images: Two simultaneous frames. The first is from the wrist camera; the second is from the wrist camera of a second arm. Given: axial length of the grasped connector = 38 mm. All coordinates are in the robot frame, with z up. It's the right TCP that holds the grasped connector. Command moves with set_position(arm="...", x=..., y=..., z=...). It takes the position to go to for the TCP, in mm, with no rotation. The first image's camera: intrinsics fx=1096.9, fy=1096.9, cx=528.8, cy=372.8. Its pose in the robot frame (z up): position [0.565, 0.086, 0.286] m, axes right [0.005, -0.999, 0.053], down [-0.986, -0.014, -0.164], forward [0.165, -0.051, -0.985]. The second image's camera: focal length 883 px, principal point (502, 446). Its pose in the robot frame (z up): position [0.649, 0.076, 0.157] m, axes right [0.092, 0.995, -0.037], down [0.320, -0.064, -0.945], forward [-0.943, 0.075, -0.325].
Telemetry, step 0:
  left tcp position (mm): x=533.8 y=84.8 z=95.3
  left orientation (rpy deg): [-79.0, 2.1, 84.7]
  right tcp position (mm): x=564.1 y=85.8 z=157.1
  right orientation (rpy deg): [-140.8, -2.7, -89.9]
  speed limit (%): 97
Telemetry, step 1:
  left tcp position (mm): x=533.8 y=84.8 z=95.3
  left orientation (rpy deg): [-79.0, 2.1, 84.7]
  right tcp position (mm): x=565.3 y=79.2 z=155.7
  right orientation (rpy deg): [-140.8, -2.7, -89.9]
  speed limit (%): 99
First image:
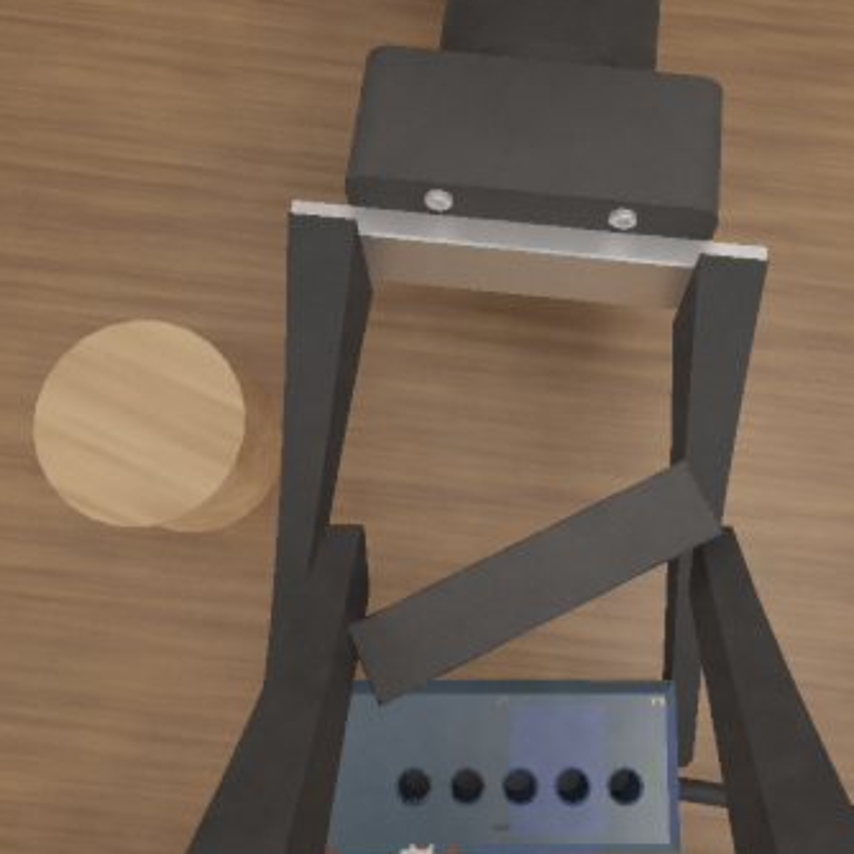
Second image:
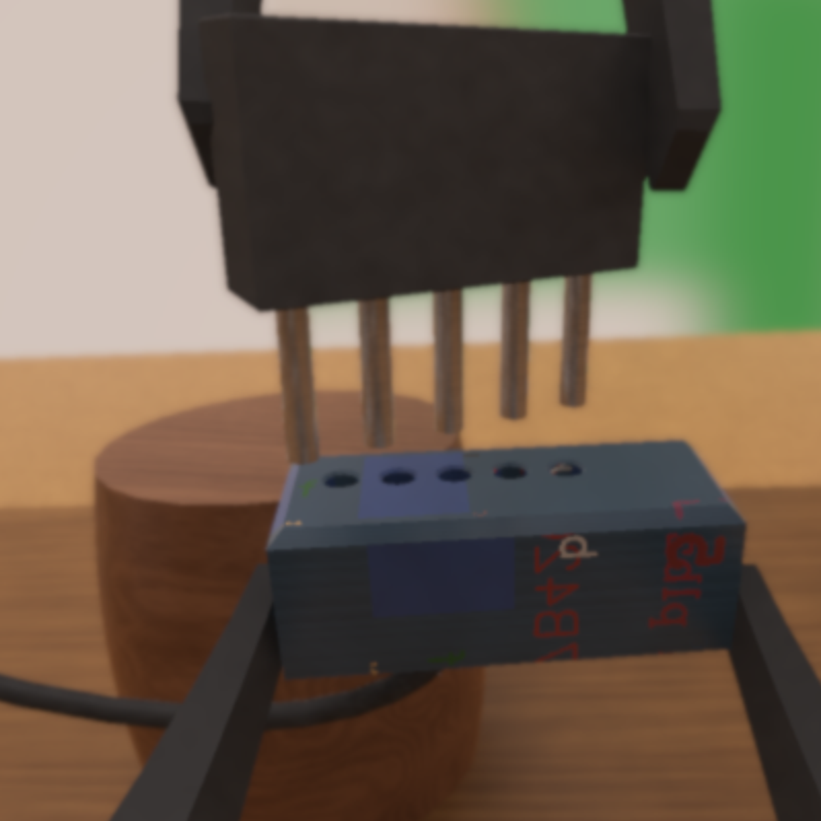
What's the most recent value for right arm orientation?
[-140.8, -2.7, -89.9]
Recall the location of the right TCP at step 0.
x=564.1 y=85.8 z=157.1
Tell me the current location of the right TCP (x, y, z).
x=565.3 y=79.2 z=155.7
